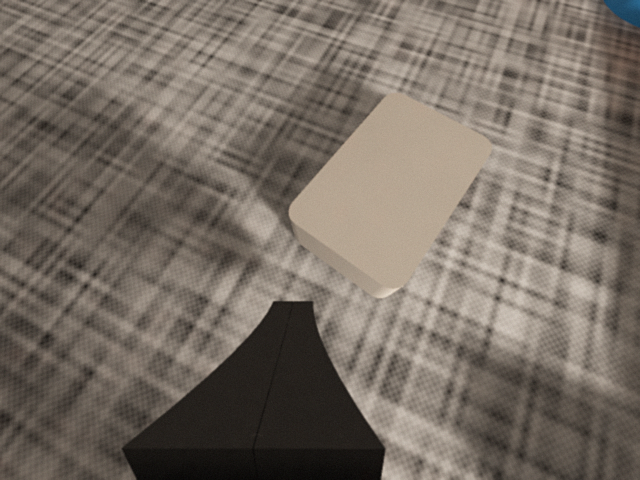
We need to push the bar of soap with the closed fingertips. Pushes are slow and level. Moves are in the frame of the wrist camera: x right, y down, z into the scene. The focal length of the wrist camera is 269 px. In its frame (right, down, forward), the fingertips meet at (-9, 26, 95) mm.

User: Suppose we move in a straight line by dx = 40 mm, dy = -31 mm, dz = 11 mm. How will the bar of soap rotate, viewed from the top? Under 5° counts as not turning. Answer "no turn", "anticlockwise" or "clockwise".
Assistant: anticlockwise

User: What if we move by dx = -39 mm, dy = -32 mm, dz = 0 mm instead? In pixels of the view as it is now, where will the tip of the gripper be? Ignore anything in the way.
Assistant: (182, 221)

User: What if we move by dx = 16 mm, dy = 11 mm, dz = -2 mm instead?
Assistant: (340, 345)
